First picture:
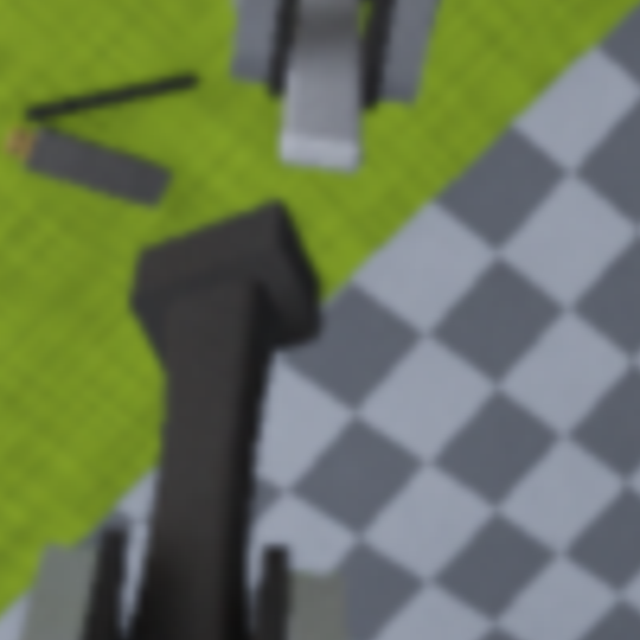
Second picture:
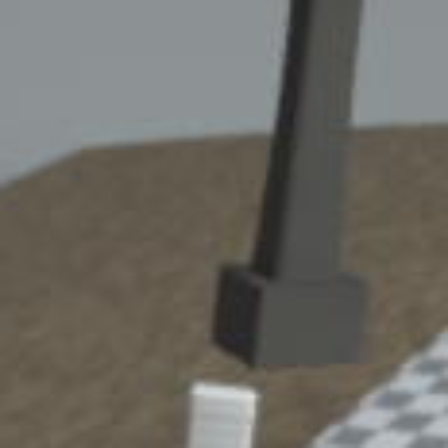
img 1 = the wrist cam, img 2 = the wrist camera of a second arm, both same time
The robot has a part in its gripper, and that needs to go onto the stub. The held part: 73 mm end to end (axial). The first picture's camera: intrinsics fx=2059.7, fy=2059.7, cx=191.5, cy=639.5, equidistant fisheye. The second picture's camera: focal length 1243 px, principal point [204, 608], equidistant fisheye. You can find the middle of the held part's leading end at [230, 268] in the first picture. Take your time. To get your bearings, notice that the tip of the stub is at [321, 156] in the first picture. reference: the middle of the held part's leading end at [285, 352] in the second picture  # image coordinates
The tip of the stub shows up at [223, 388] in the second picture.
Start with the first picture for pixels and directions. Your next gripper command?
Tilt the part's rear end 2° closer to the camera, pivoting on its leading end. Twist it 31° clockwise, as seen from its rear end. Shift the part 7.9 mm right and 12.6 mm closer to the camera. Then push it straight on.

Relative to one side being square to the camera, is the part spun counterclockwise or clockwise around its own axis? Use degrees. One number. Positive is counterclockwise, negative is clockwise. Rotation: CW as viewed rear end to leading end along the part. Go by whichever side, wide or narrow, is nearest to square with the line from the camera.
+29
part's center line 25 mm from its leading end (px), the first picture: [215, 399]
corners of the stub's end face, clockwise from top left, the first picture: [288, 143], [356, 153], [354, 169], [286, 159]
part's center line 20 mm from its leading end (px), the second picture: [304, 197]
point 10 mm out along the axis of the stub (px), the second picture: [232, 307]
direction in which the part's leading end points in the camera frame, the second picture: [-0.09, 0.86, 0.50]
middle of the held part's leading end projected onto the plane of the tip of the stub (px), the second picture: [284, 357]
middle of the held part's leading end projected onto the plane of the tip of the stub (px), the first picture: [230, 264]

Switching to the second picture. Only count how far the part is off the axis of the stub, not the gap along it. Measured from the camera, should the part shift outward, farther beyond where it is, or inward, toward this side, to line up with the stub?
Inward

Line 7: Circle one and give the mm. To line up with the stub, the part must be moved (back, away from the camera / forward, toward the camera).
Forward, toward the camera, 13.1 mm

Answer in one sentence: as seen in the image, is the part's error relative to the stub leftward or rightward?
Its error is rightward.

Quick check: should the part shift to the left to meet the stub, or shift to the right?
It should shift to the left.
